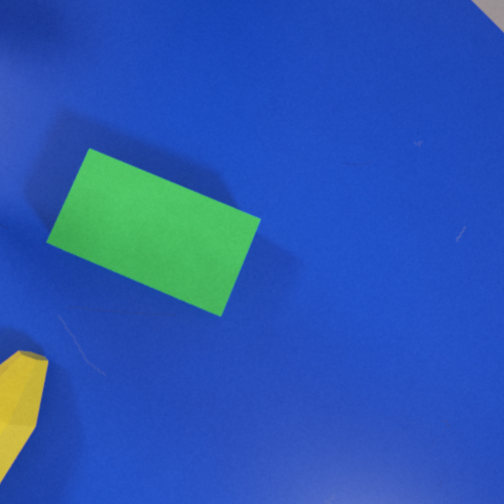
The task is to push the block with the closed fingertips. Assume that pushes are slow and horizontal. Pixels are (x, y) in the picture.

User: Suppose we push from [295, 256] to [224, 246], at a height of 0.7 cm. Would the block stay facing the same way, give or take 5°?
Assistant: Yes
